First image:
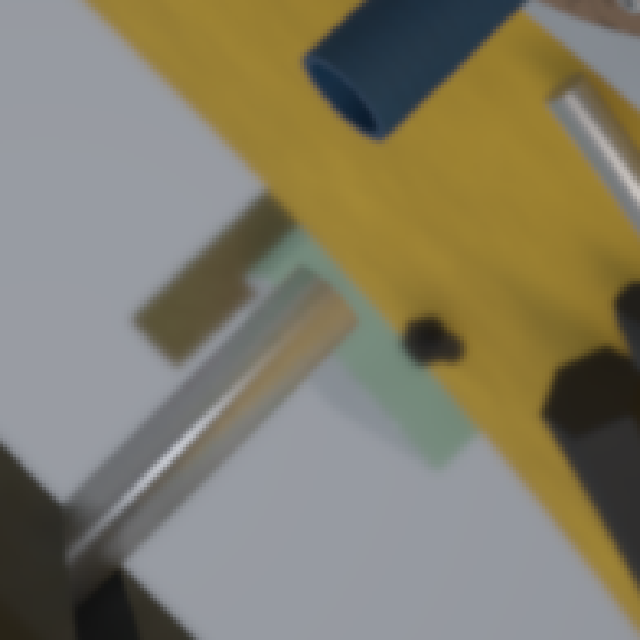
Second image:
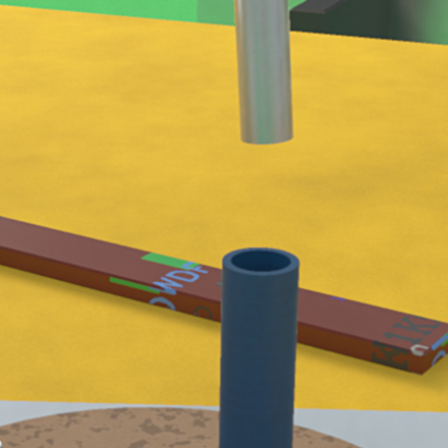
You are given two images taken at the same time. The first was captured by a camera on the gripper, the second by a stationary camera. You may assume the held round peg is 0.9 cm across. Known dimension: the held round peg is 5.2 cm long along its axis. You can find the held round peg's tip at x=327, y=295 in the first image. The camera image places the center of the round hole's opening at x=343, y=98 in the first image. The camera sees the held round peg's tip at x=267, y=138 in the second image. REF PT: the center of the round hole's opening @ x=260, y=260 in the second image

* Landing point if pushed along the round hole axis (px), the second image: x=264, y=231
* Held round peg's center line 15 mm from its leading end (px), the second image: x=263, y=50
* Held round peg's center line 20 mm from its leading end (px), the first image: x=193, y=432
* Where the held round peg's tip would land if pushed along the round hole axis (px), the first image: x=438, y=186
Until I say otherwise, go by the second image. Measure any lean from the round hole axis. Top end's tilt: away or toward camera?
away
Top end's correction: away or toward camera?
toward
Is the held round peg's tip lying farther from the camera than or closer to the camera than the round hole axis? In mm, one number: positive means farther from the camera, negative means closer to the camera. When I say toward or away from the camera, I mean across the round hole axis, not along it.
14.2
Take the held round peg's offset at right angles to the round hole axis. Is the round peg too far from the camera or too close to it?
Too far from the camera, by 14.2 mm.
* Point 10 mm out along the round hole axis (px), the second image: x=262, y=203
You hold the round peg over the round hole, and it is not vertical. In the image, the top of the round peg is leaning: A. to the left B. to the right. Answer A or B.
A
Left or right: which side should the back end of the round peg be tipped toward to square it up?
Right
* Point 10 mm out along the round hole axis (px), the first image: x=279, y=159
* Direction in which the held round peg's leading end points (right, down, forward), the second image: [0.08, 0.95, 0.31]
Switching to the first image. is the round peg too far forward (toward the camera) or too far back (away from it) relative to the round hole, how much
too far forward, 3.2 mm
